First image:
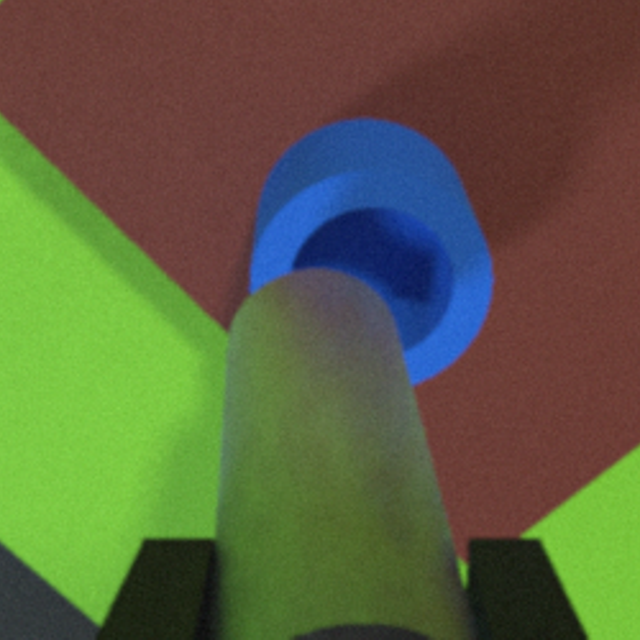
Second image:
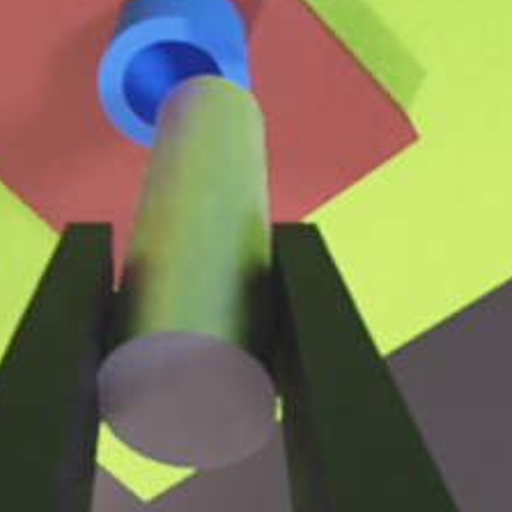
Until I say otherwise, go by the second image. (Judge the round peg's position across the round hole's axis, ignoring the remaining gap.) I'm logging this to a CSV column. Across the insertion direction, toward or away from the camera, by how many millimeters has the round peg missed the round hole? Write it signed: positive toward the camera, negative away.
0.9
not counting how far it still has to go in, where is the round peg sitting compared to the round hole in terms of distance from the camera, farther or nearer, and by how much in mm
nearer, 0.9 mm
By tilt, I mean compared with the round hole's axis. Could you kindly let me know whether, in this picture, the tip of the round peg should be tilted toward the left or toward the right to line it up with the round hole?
The tip should be tilted toward the left.
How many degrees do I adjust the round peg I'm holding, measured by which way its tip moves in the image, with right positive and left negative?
-2°
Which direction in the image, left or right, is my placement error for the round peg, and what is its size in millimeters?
Right, 5.6 mm
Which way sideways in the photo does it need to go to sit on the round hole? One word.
left
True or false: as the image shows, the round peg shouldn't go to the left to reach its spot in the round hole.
False
